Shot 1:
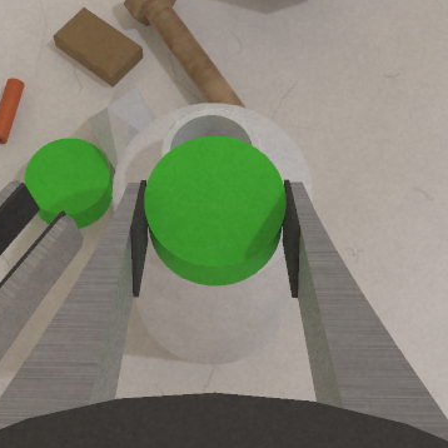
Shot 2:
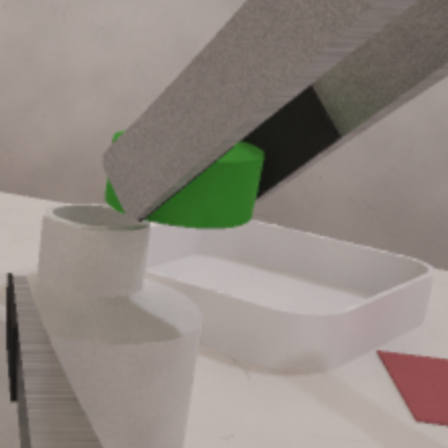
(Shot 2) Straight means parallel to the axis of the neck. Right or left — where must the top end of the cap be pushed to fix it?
It must be pushed to the left.

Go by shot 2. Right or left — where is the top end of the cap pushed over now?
It is pushed over to the right.

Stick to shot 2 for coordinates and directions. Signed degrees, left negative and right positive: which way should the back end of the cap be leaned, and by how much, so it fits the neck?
-2°

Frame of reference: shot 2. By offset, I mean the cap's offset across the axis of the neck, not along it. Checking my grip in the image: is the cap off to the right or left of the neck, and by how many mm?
Right, 15.7 mm

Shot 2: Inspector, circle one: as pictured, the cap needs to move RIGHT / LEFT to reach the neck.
Left

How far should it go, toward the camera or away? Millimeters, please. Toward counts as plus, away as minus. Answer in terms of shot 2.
-13.4 mm

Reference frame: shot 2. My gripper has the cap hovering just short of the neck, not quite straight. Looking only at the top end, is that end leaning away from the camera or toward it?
Toward the camera.

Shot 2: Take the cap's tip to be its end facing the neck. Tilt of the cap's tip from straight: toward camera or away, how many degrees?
Away, 2°
